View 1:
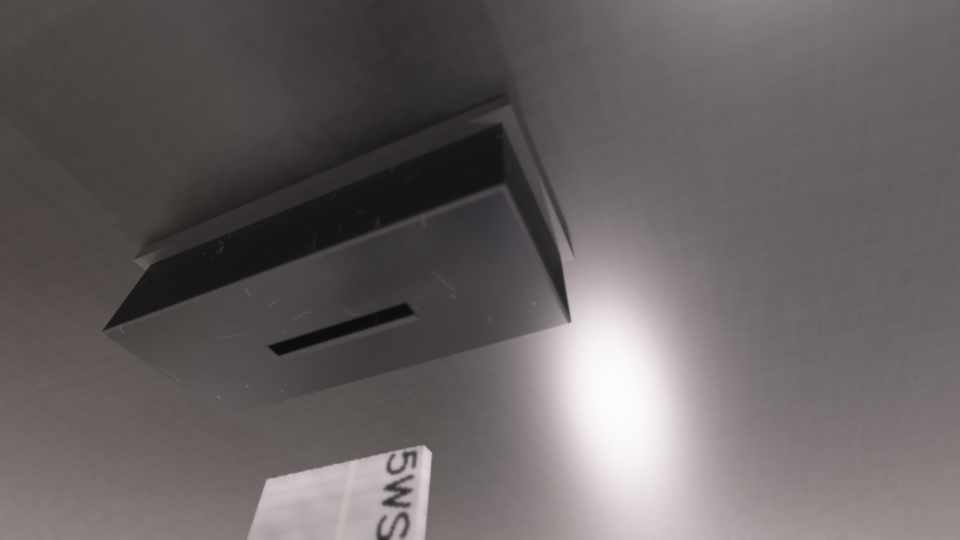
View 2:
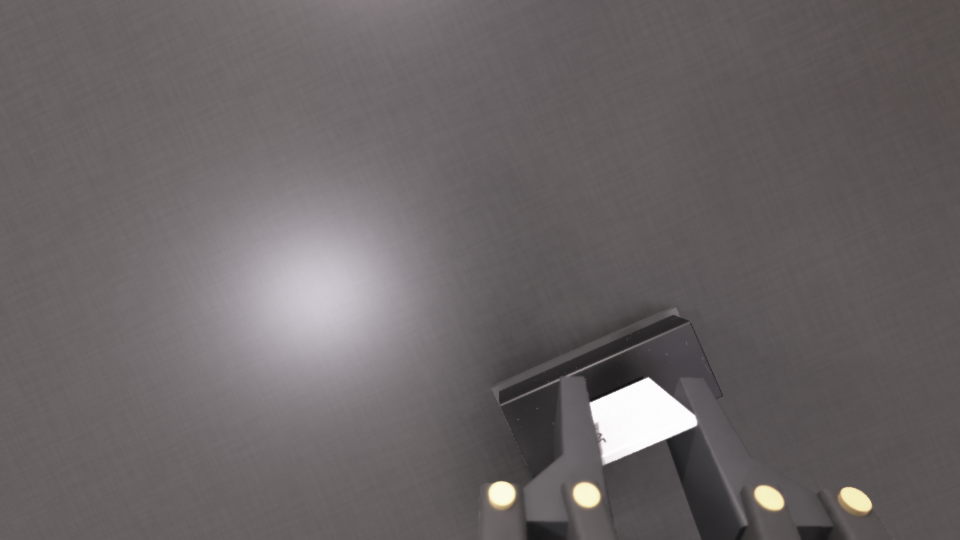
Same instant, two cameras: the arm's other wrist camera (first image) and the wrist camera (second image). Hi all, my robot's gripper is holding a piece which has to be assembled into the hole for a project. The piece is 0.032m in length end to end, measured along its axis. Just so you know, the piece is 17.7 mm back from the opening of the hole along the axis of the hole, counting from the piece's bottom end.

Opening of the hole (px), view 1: (337, 334)
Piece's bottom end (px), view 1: (346, 465)
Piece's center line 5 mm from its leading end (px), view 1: (337, 504)
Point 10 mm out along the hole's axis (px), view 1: (321, 391)
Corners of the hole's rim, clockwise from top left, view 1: (265, 349), (404, 306), (414, 317), (277, 359)
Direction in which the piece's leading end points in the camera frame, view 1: [0.01, -0.68, 0.73]
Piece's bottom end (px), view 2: (609, 398)
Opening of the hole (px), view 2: (609, 397)
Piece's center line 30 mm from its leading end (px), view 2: (642, 439)
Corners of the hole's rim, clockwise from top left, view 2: (571, 409), (643, 377), (647, 385), (575, 416)
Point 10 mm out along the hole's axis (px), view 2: (617, 407)
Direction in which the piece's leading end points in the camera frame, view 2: [0.02, -0.04, 1.00]
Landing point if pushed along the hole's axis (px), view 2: (596, 381)
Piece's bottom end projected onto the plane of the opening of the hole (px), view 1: (369, 355)

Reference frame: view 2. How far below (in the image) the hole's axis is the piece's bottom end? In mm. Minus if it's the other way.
-5.0

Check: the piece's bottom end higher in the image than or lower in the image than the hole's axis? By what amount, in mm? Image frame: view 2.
Higher, 5.0 mm

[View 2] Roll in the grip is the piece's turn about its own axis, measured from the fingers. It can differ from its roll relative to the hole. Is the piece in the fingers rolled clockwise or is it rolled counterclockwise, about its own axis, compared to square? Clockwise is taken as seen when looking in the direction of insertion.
Counterclockwise

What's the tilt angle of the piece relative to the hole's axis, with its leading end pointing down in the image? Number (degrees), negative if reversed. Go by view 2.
0

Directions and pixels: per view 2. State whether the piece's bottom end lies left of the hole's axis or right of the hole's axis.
Left
